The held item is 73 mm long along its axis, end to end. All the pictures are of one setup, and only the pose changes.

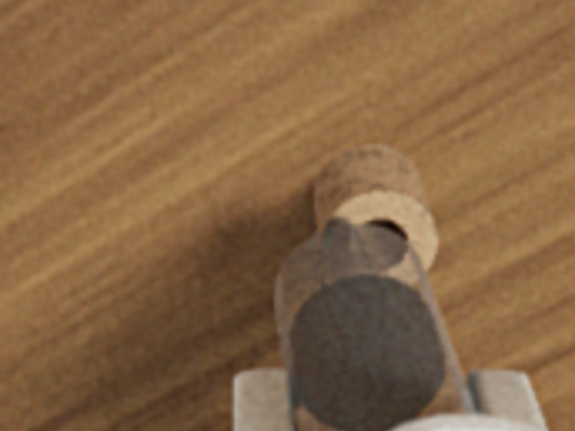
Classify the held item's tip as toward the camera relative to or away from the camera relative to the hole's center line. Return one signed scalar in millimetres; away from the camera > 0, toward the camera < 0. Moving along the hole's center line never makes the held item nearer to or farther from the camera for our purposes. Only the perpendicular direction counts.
-2.7
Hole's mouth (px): (378, 245)
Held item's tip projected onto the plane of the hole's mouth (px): (336, 232)
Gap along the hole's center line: 0.6 mm

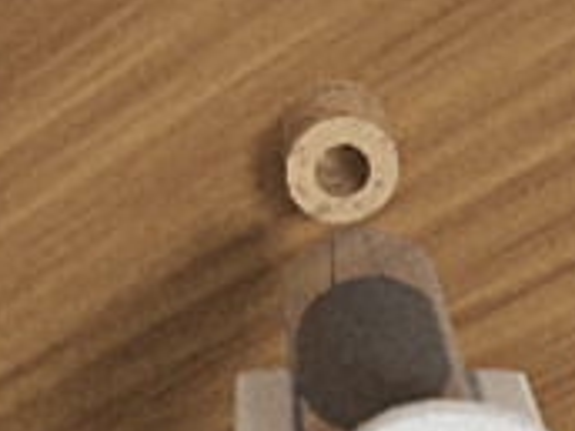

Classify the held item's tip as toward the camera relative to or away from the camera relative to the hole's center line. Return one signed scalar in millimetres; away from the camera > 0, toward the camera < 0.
+3.6
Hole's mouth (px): (342, 171)
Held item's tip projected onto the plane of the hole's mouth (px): (342, 199)
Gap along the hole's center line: 11.9 mm

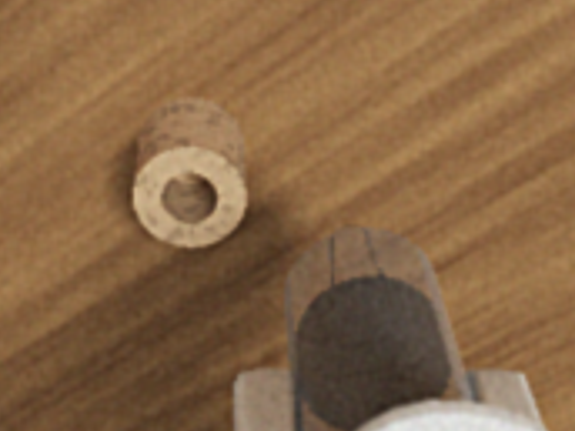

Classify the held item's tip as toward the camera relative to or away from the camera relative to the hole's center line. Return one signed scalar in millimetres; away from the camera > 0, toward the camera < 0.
+1.8
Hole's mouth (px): (189, 198)
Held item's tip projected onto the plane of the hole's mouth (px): (343, 200)
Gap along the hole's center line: 9.4 mm

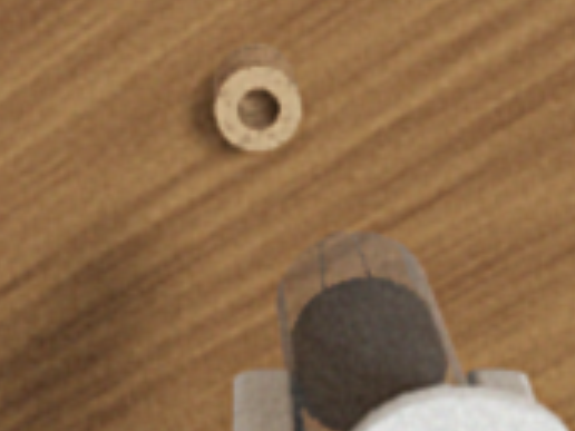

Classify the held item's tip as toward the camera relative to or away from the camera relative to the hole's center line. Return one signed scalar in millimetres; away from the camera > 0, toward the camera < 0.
-1.6
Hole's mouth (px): (258, 109)
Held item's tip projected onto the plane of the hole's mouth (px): (297, 90)
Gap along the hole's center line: 59.0 mm
